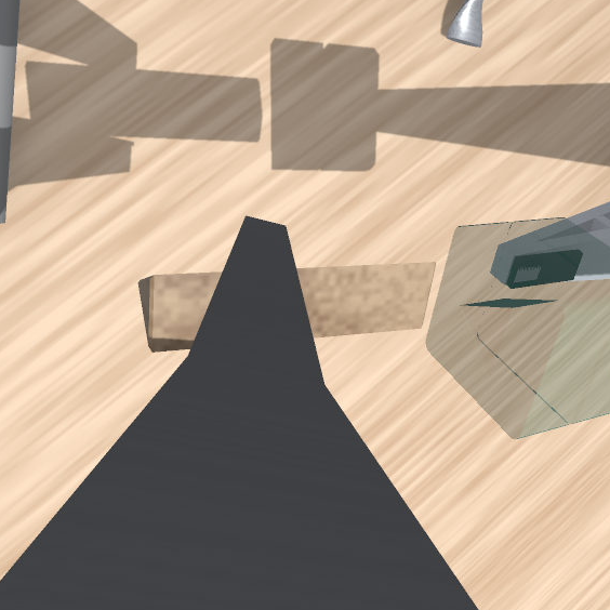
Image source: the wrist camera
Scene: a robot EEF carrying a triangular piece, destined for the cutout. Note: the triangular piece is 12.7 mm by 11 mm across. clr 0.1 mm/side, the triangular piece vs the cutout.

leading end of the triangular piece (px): (420, 285)
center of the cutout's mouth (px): (486, 330)
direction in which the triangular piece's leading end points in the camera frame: [0.90, -0.07, 0.42]
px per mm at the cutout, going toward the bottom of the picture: 6.3
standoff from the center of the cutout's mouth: 2.2 mm
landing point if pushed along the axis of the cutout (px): (431, 284)
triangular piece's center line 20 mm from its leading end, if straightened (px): (317, 299)
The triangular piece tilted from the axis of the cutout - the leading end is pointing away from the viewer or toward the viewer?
toward
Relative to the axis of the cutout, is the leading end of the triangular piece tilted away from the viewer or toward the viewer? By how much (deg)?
4° toward
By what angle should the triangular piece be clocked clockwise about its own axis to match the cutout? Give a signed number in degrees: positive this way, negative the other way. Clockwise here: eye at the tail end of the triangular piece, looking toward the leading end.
+4
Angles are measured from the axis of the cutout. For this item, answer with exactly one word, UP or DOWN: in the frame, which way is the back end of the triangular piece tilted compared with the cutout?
UP
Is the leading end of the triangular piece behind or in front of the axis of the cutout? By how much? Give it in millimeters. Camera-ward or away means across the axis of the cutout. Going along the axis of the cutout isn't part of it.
13.0 mm behind
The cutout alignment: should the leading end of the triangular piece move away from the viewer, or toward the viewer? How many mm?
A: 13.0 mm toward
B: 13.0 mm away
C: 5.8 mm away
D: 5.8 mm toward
A
